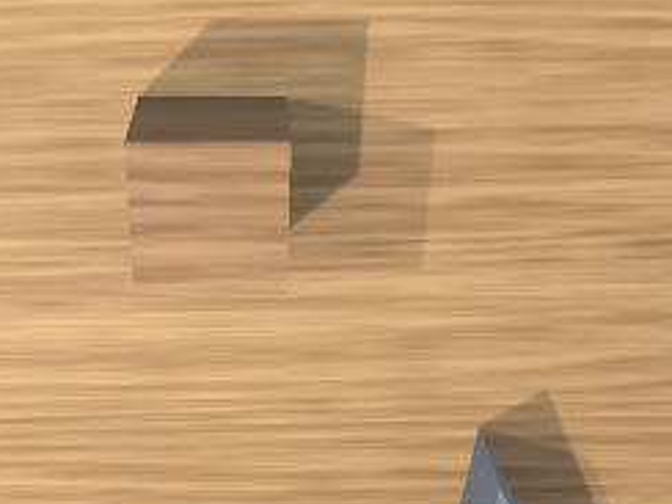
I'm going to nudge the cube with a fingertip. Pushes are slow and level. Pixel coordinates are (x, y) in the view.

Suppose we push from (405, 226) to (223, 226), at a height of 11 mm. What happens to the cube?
It slides, and turns clockwise by about 40° (seen from above).
